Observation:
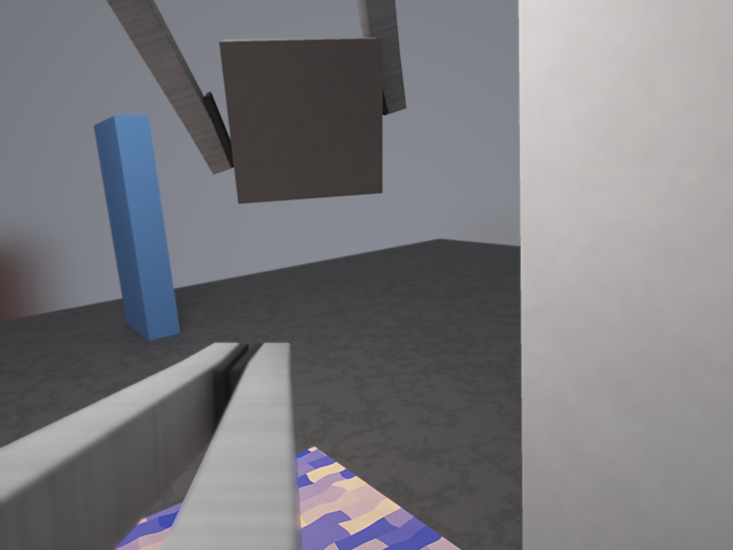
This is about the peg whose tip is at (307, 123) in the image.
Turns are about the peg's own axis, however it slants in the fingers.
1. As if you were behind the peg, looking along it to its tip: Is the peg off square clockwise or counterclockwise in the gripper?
Counterclockwise
